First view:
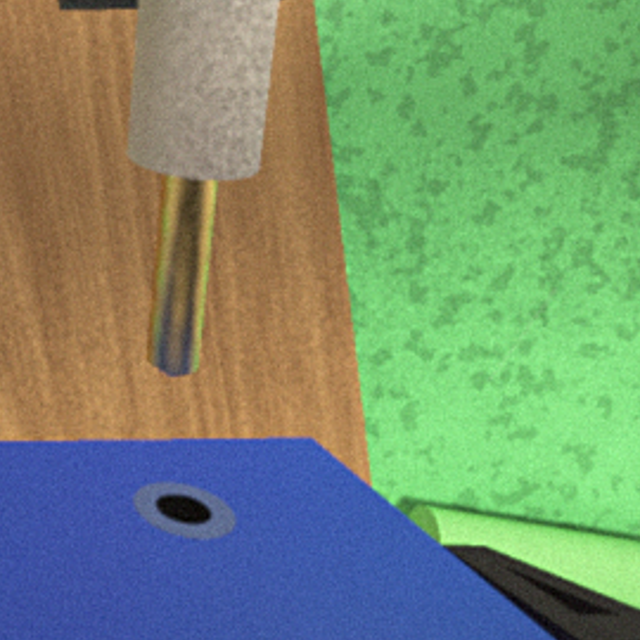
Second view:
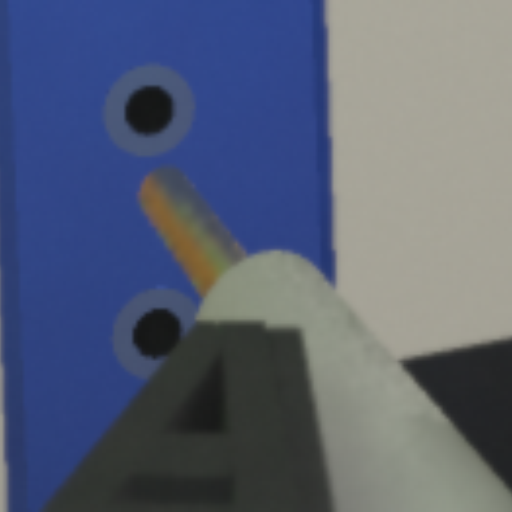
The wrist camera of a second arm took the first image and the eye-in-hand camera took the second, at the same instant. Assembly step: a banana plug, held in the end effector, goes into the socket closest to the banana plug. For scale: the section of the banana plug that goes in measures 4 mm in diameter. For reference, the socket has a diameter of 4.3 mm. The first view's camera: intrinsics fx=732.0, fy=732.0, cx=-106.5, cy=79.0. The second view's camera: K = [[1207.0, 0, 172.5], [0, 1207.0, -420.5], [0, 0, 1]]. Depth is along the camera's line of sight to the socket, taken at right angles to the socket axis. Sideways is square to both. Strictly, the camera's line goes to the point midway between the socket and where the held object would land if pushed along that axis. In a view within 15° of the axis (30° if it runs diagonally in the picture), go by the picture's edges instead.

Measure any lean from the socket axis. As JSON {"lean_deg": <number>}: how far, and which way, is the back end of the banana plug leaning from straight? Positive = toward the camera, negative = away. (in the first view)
{"lean_deg": 11}
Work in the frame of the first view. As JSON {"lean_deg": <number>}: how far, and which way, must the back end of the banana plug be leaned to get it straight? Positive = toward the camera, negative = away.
{"lean_deg": -11}
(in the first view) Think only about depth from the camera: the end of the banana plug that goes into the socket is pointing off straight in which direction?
Away from the camera
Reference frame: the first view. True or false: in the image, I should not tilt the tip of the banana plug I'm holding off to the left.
True
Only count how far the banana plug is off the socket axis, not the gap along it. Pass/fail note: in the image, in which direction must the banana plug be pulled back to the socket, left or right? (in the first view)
Right
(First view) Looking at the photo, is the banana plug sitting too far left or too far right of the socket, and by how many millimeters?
Too far left, 1.0 mm
